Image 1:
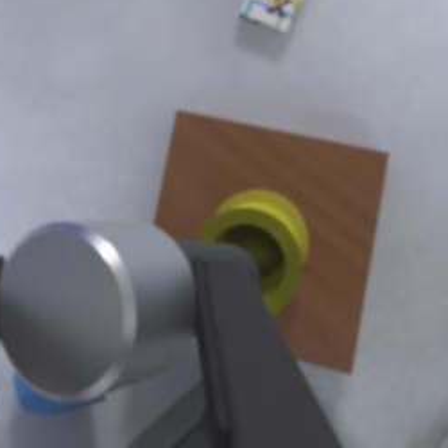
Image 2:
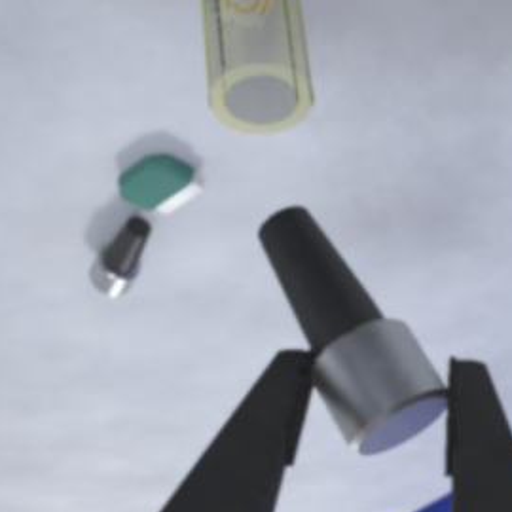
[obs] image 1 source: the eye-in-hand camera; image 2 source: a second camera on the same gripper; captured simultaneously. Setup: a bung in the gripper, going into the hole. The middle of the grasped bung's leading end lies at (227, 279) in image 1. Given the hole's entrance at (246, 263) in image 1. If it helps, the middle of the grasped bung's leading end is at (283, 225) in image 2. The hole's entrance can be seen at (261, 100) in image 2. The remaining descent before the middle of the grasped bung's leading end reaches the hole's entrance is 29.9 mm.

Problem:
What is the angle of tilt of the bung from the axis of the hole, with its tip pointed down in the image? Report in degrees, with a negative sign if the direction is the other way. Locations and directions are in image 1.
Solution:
1

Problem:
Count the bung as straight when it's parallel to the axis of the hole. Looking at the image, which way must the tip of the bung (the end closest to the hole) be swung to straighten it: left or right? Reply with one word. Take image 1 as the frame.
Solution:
left

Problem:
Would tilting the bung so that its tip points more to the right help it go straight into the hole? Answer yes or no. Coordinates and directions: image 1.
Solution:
no

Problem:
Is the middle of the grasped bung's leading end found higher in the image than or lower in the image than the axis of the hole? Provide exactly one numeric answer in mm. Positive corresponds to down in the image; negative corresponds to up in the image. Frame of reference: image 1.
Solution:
0.0

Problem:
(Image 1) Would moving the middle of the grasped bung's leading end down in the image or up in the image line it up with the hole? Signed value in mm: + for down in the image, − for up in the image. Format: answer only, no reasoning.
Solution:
0.0
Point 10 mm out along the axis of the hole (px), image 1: (243, 268)
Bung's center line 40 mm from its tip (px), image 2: (385, 396)
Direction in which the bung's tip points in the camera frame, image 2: [-0.49, -0.81, 0.31]
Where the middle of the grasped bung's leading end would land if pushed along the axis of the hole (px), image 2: (269, 100)
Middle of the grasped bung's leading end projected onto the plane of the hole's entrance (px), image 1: (238, 262)
